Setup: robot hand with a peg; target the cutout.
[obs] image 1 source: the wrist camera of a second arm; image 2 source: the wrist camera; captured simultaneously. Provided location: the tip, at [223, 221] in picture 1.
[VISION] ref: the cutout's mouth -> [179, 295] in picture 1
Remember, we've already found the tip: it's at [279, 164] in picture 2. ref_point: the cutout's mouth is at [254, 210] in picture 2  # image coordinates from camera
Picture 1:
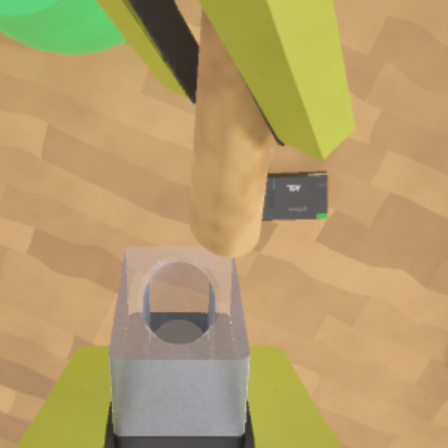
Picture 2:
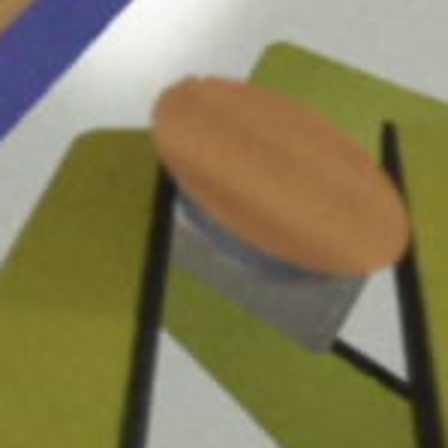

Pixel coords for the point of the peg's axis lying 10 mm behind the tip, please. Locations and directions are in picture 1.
[230, 149]
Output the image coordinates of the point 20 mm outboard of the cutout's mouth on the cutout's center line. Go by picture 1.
[179, 162]
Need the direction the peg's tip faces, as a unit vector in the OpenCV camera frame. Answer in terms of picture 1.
[-0.05, 0.90, 0.44]
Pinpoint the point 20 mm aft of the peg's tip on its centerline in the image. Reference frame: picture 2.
[278, 169]
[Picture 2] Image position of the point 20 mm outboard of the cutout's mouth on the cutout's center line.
[245, 235]
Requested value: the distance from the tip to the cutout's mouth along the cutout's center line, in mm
11.5
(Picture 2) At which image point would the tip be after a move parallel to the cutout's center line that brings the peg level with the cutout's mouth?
[280, 157]
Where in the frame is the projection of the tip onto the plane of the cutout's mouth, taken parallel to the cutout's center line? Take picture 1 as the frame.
[221, 293]
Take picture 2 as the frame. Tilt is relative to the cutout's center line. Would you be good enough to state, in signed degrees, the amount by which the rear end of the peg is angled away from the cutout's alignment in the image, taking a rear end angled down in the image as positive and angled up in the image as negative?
-2.7°
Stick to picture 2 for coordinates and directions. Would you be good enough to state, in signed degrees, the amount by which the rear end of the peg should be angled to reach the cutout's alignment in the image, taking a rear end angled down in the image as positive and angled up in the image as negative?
+2.7°
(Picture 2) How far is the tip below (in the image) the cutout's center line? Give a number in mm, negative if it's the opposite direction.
-5.2
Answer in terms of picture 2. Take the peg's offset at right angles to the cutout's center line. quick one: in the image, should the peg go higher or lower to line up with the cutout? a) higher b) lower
b
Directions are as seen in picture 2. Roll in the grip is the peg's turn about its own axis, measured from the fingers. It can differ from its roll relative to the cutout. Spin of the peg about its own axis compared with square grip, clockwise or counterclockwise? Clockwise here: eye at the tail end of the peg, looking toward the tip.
Clockwise
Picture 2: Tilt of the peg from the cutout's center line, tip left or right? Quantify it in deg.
0.9 degrees left
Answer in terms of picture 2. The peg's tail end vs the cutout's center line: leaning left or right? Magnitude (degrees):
0.9 degrees right
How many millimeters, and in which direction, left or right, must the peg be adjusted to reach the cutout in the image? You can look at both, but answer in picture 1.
5.9 mm, left
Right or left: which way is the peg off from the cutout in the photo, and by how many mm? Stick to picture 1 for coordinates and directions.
Right, 5.9 mm
